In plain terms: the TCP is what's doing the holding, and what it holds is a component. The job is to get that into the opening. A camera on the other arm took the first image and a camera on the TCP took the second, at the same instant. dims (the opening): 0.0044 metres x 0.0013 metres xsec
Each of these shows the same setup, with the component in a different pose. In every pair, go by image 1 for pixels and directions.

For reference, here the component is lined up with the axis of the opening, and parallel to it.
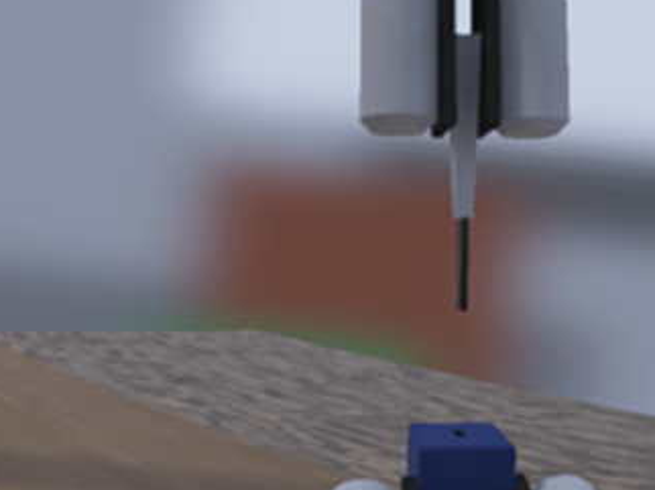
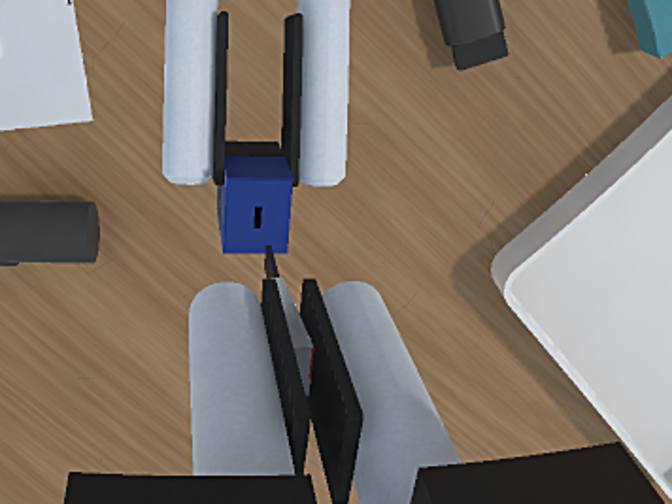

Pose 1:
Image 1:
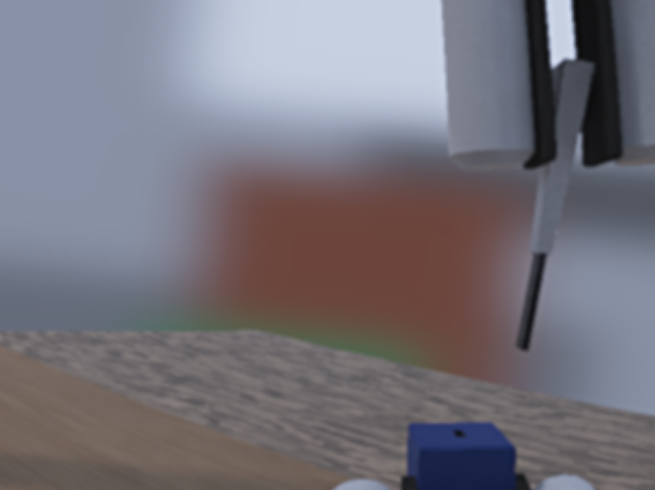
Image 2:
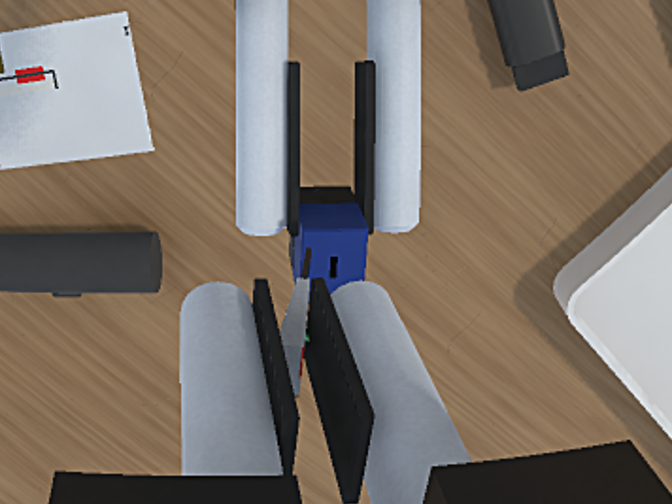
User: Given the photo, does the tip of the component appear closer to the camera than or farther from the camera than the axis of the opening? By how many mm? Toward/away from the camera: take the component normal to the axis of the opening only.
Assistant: 6.6 mm closer
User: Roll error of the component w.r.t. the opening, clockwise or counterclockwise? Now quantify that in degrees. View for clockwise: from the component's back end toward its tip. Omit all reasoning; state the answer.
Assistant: 2 deg clockwise
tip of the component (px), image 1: (521, 349)
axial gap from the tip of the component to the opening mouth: 12.1 mm

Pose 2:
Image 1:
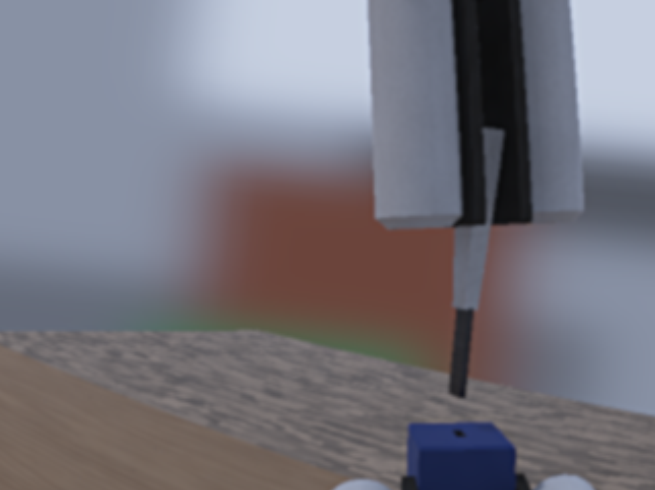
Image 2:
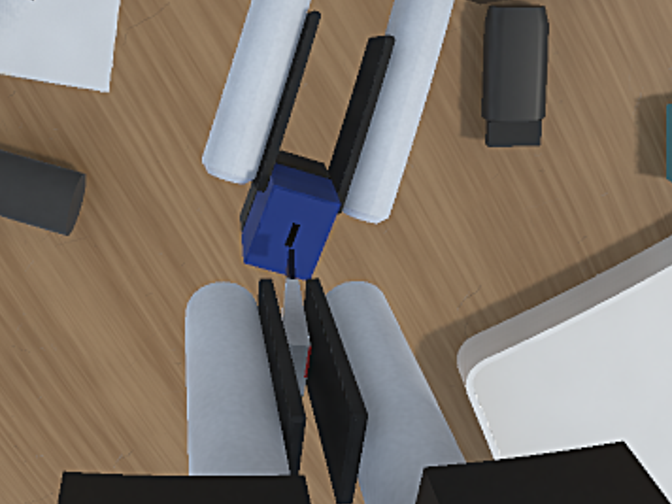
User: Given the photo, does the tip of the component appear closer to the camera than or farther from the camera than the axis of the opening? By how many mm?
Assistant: 2.4 mm farther
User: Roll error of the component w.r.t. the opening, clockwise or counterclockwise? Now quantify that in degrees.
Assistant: 14 deg counterclockwise
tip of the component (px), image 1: (456, 396)
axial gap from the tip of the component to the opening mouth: 4.5 mm

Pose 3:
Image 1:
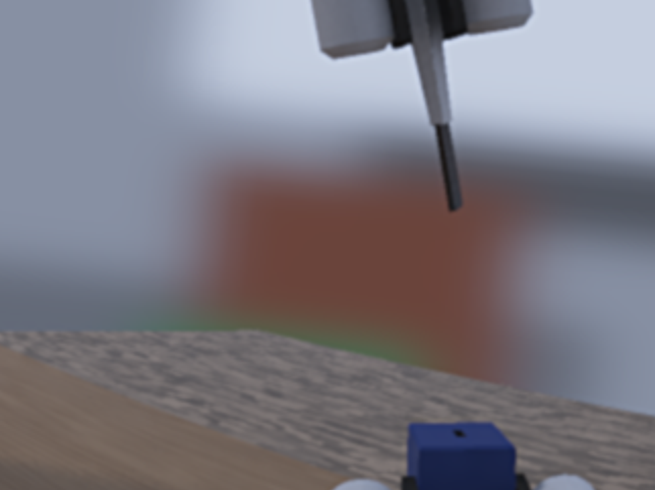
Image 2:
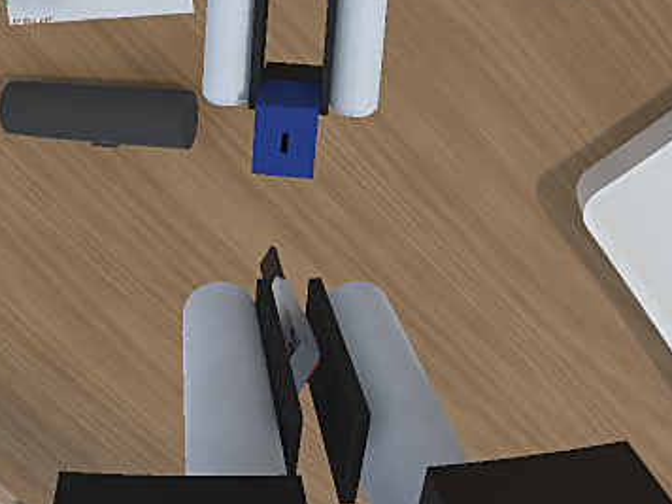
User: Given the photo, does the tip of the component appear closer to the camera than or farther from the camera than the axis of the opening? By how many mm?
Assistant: 5.8 mm farther
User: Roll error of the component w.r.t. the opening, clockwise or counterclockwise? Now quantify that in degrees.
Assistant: 26 deg clockwise
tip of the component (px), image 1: (456, 208)
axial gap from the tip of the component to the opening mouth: 29.5 mm

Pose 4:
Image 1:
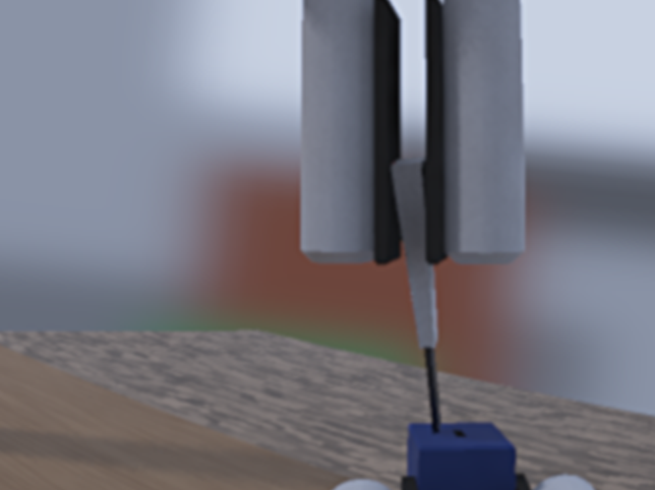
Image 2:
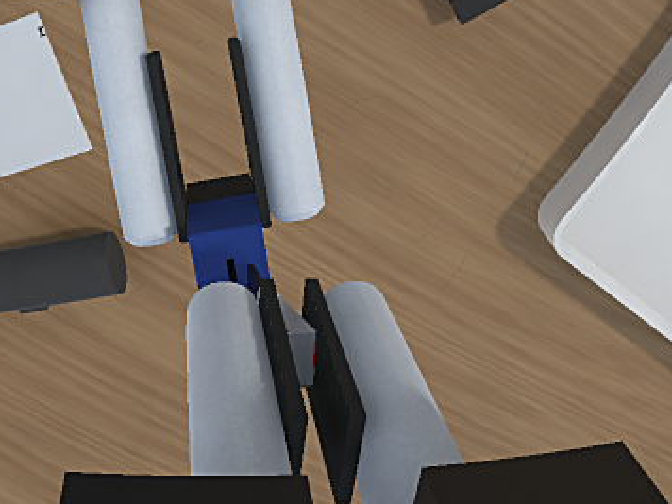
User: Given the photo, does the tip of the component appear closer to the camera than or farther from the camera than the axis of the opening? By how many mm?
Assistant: 0.7 mm farther
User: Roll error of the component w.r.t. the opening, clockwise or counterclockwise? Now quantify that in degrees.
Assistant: 12 deg clockwise
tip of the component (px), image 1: (437, 427)
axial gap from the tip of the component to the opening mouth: 0.5 mm

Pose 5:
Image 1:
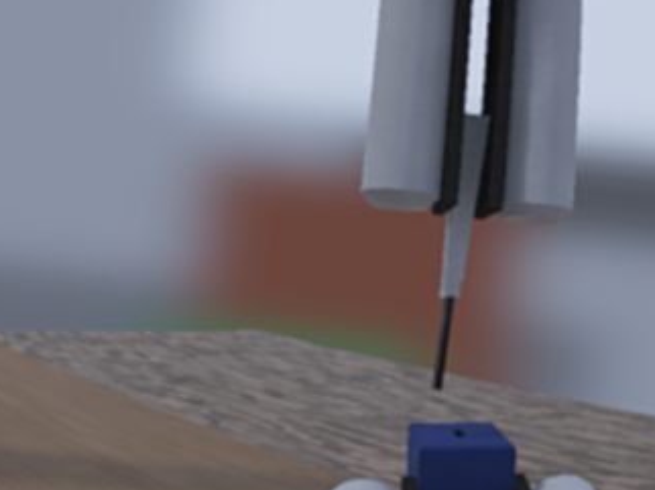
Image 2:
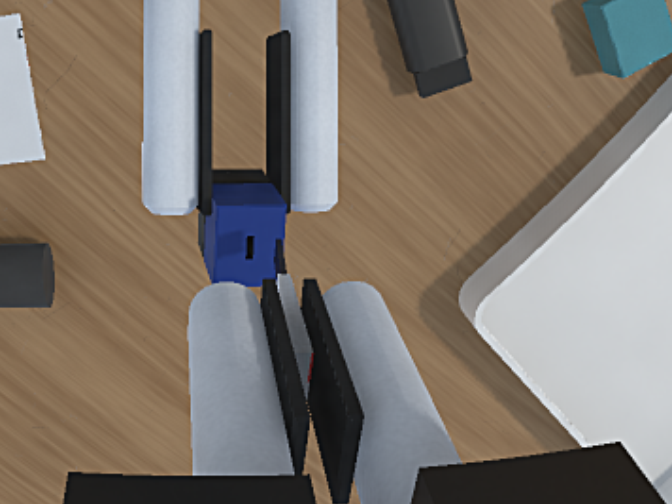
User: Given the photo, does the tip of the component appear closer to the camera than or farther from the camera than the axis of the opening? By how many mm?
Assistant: 2.5 mm closer
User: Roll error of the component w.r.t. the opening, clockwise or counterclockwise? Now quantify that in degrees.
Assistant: 1 deg clockwise
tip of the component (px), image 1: (436, 389)
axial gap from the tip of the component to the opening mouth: 6.3 mm
